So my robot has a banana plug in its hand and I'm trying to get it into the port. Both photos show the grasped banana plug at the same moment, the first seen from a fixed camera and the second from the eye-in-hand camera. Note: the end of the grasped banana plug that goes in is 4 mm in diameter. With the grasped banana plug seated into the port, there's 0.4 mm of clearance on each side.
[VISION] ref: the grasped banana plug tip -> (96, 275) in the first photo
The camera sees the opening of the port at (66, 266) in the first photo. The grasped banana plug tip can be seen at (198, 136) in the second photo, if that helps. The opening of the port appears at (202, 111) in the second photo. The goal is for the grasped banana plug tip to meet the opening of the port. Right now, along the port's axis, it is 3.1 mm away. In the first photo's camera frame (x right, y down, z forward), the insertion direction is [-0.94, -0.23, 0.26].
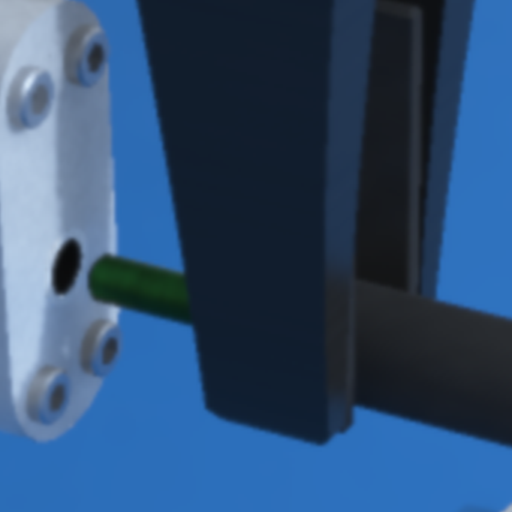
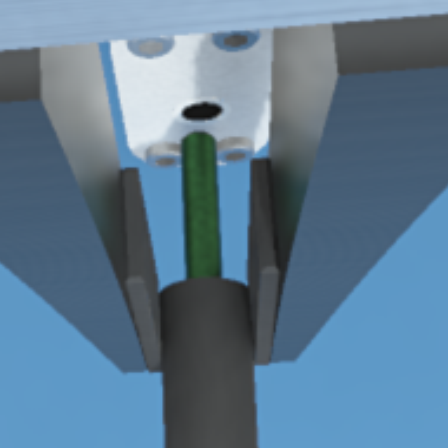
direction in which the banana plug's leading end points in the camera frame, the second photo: [-0.03, -0.95, 0.31]
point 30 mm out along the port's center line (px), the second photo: (221, 375)
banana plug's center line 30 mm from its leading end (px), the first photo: (437, 364)
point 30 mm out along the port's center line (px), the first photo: (408, 354)
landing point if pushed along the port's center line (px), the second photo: (196, 110)
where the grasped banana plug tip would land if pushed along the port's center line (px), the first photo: (61, 266)
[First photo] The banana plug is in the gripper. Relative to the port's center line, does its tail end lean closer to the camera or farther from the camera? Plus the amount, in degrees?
closer, 2°
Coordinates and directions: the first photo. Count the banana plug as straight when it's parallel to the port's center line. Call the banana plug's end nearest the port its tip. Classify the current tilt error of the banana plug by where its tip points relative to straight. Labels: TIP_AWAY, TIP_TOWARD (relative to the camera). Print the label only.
TIP_AWAY
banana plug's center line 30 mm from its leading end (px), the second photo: (209, 404)
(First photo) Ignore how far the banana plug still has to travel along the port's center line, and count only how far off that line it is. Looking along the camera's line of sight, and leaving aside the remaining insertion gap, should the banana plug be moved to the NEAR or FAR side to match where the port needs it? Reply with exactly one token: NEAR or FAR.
FAR
